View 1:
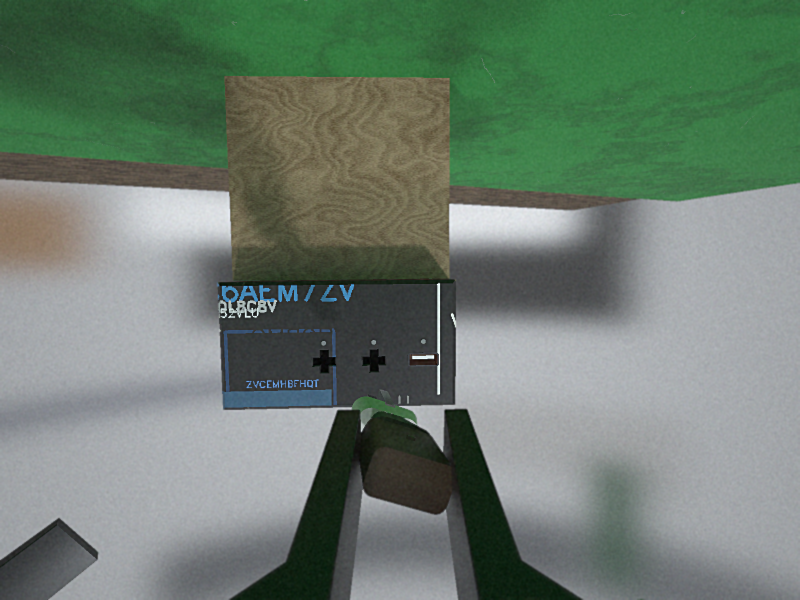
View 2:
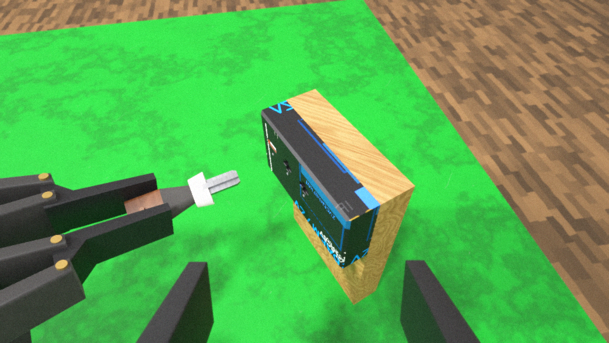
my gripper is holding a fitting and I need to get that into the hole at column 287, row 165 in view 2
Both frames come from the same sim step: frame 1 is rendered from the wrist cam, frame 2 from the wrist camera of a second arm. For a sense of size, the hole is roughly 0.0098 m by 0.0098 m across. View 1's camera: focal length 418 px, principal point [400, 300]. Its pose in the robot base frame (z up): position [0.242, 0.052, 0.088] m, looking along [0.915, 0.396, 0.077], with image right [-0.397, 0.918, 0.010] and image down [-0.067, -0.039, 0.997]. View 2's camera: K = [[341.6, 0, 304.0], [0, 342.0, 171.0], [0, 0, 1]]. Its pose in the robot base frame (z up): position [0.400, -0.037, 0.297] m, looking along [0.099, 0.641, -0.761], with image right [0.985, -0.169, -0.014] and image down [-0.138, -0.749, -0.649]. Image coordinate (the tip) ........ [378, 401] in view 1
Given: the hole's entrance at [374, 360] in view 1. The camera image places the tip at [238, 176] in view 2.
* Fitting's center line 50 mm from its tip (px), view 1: [399, 453]
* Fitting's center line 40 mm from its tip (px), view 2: [174, 201]
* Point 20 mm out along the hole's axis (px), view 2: [259, 178]
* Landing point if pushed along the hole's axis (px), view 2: [284, 156]
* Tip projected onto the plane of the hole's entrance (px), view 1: [379, 377]

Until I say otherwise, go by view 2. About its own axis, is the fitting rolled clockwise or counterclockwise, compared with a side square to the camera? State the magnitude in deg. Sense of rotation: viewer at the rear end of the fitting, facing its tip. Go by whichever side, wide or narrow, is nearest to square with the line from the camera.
Unclear from this view: probably between 1.0° clockwise and 30.0° counterclockwise. A closer look or another angle would help.

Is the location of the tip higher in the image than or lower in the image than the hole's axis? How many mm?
Higher, 6.4 mm

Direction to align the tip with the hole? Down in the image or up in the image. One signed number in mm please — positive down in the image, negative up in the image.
6.4

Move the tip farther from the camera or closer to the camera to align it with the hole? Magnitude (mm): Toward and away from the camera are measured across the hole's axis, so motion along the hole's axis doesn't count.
Farther, 4.4 mm

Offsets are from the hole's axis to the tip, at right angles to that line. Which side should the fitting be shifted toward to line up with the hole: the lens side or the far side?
the far side

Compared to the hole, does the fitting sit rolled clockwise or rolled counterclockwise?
Clockwise

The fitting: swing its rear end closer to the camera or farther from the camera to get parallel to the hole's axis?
Closer

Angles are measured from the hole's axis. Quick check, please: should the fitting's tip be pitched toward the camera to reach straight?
No

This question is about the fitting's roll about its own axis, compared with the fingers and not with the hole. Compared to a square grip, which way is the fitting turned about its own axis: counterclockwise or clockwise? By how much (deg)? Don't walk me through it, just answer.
Clockwise, 20.1°

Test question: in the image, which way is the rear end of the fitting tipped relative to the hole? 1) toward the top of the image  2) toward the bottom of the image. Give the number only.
1

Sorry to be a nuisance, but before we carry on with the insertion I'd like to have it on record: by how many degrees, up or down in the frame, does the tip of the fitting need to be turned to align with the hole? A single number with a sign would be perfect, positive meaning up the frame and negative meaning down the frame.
+2.8°
